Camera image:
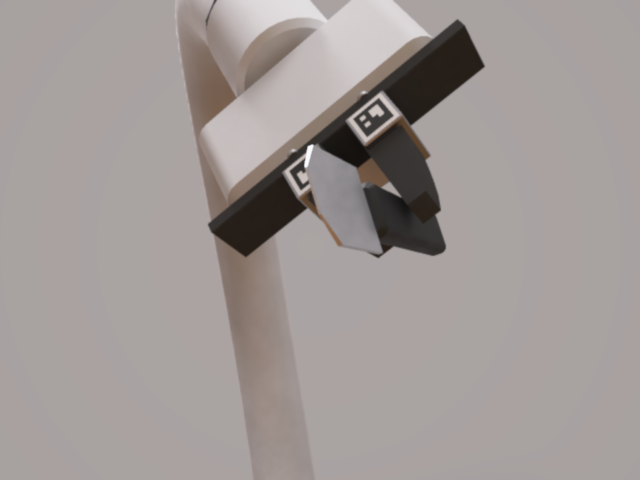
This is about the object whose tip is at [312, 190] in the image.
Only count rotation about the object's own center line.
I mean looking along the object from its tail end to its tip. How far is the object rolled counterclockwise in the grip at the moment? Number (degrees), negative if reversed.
19
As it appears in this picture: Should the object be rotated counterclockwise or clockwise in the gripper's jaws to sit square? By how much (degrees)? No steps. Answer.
counterclockwise, 19°
